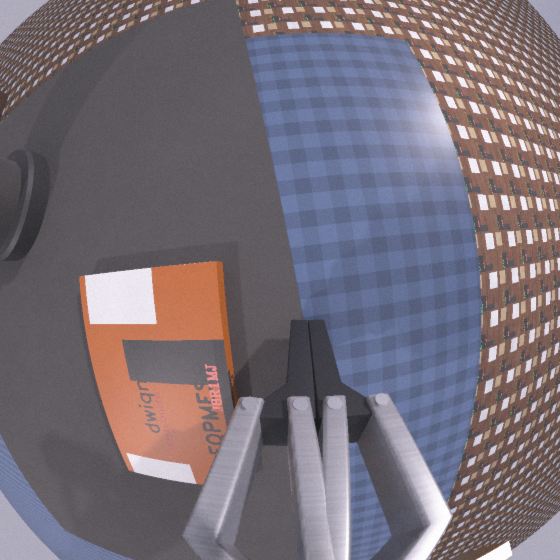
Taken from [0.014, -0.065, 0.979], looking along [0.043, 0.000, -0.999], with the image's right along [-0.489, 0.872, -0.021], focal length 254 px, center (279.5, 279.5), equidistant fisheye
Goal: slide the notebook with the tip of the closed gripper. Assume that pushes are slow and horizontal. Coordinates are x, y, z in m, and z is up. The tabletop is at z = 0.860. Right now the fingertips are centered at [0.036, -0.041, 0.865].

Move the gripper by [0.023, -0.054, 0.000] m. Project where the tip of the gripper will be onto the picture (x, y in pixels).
[185, 322]

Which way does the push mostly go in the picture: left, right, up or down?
left

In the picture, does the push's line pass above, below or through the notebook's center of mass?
Above it

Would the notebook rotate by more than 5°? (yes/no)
yes

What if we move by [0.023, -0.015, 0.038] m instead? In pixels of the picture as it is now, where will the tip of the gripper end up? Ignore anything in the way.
[241, 401]
